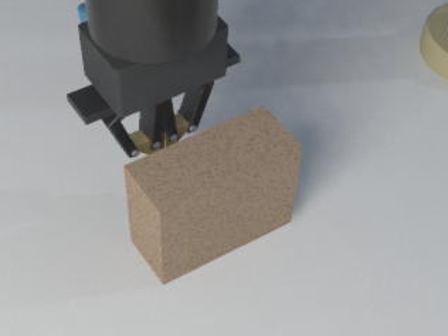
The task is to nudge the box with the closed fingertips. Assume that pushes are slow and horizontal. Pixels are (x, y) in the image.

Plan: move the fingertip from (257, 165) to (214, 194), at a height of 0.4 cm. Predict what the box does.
It slides along with almost no turn.
